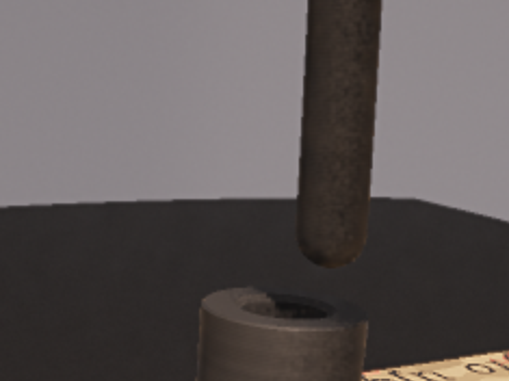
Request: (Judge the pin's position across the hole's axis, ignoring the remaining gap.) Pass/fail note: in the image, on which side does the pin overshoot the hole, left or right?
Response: Right
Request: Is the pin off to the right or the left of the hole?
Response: It's off to the right.
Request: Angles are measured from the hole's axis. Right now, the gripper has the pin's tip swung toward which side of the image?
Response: Right
